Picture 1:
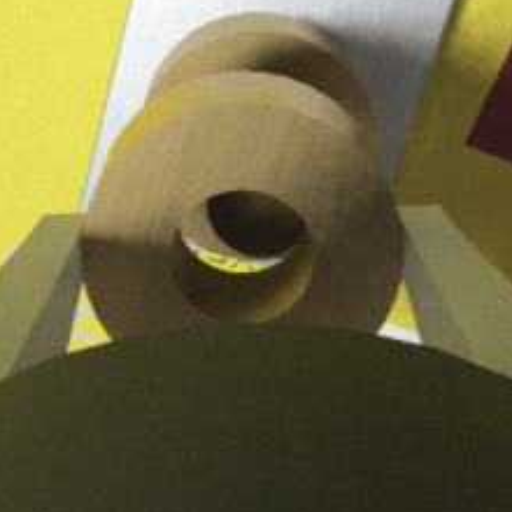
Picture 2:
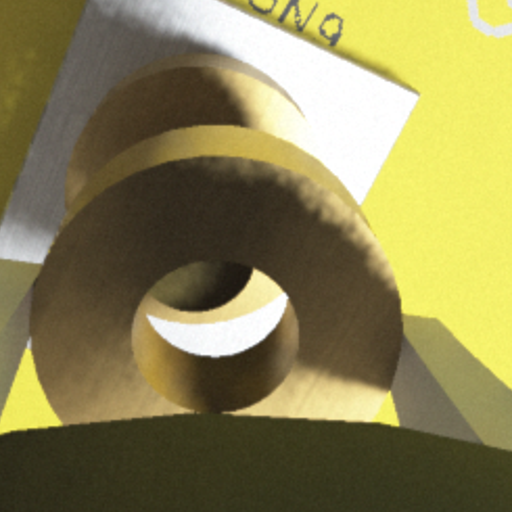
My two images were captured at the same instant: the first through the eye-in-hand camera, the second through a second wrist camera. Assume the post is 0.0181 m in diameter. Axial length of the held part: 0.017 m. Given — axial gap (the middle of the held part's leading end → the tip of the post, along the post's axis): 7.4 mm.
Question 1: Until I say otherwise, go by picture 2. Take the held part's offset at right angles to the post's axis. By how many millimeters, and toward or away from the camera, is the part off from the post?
2 mm away from the camera.

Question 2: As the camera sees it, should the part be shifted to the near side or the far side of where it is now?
the near side

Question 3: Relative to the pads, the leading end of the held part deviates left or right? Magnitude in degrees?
0 degrees

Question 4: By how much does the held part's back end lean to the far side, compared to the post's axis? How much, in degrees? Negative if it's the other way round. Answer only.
0
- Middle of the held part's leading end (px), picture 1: (242, 212)
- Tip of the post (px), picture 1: (261, 206)
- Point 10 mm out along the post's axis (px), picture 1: (263, 230)
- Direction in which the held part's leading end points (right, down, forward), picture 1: [-0.01, -0.29, 0.96]
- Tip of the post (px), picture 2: (194, 254)
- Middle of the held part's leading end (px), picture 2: (214, 288)
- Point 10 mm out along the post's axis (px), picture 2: (193, 278)
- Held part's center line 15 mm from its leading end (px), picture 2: (215, 331)
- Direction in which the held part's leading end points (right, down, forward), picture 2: [0.02, -0.39, 0.92]
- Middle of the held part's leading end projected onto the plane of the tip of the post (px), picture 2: (213, 271)
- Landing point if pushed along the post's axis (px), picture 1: (242, 194)

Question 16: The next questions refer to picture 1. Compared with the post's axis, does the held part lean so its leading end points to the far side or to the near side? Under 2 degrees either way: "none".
none

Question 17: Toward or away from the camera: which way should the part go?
Away from the camera

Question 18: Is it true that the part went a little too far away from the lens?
No
